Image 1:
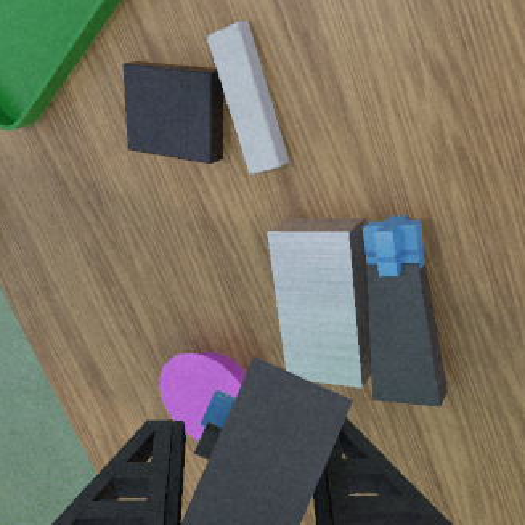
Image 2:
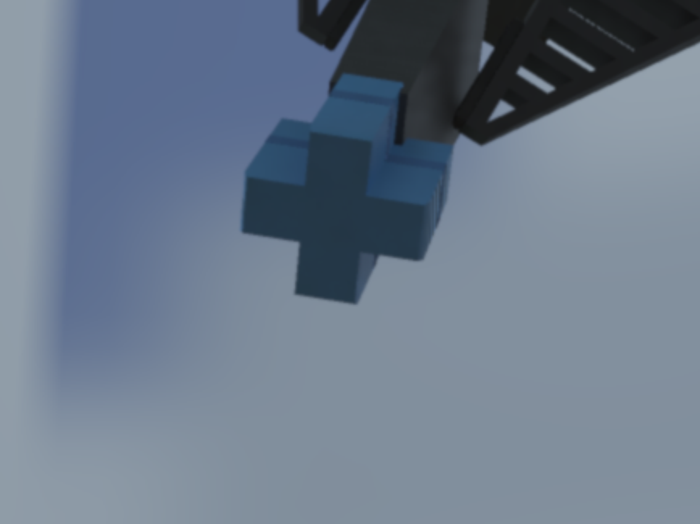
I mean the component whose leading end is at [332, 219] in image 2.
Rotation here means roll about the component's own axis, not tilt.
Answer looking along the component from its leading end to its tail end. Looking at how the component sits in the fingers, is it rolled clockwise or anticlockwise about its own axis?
Anticlockwise
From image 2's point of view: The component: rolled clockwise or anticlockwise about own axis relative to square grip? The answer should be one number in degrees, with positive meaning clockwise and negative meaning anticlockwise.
-25
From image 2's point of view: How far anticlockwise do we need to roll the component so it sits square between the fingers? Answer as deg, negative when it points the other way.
-25
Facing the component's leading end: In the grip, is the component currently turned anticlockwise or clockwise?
Anticlockwise
